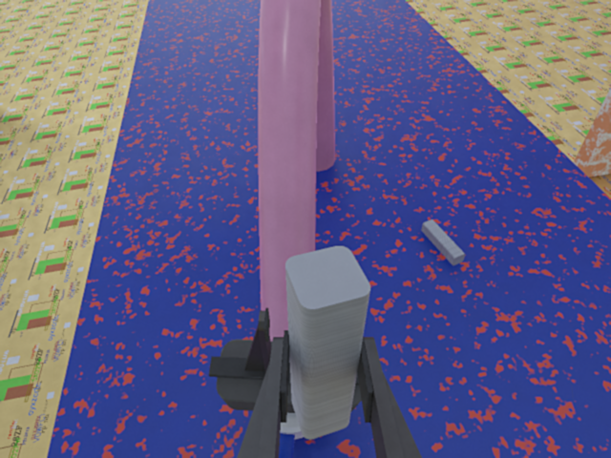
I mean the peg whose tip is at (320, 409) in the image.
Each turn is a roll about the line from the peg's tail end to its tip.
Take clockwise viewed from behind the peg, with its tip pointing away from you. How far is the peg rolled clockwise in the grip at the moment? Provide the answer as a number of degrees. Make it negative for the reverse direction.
-18.0
